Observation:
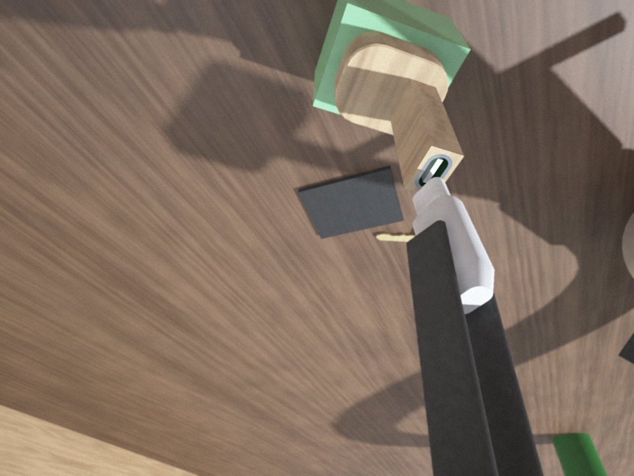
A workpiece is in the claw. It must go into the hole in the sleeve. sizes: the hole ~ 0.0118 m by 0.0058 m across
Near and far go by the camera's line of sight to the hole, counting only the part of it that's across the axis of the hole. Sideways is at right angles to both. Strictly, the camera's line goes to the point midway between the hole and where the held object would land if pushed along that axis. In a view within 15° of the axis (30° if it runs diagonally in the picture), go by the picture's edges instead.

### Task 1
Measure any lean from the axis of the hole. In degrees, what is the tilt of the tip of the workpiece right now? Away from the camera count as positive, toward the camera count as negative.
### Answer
+3°
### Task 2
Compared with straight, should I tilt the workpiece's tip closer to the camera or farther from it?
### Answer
Closer to the camera.
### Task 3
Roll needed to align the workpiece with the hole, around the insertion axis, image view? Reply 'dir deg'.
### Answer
ccw 15
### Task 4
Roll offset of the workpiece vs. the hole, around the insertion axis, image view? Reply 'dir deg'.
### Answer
cw 15
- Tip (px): x=428, y=191
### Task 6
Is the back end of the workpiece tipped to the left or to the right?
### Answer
right
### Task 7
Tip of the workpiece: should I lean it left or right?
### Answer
Right.
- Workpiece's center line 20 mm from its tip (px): x=444, y=233
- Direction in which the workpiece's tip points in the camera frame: [-0.01, -0.68, 0.73]
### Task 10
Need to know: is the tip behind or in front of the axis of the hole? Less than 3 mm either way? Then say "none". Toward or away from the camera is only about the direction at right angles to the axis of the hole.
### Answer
Behind
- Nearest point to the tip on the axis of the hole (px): x=434, y=177
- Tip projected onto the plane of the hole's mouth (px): x=426, y=186
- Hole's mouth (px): x=433, y=173
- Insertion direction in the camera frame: [0.02, -0.73, 0.68]
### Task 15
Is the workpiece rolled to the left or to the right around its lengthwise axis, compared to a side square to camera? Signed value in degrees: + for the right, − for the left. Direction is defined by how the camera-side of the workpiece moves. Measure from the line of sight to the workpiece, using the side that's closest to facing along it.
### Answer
-30
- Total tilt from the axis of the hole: 5°
